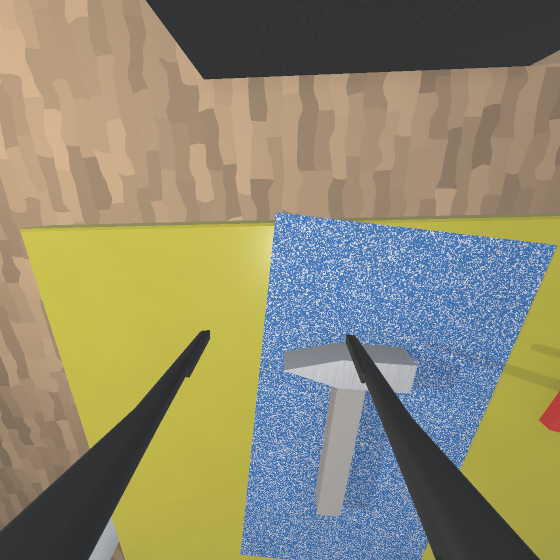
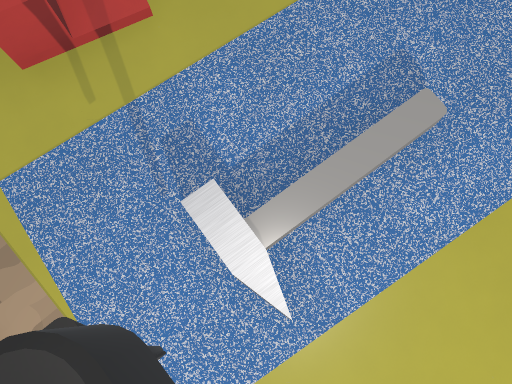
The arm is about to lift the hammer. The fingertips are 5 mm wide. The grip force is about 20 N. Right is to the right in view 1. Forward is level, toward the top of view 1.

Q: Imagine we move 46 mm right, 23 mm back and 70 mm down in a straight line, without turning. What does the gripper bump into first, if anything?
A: Nothing
